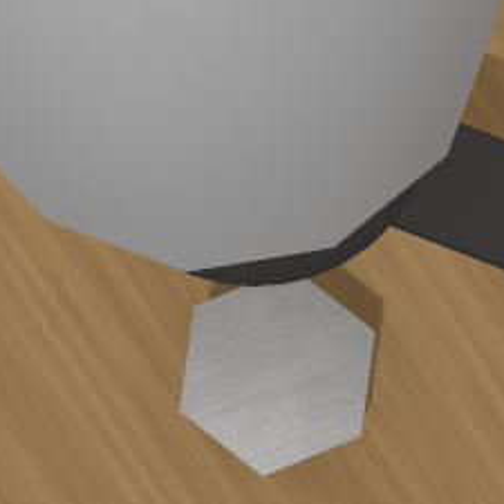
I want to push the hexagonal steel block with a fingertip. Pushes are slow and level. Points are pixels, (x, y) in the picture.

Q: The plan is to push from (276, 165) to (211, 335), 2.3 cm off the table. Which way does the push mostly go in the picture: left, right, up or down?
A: down

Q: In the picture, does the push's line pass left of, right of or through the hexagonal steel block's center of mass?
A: Left of it

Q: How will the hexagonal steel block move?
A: It slides, and turns counterclockwise by about 30° (seen from above).
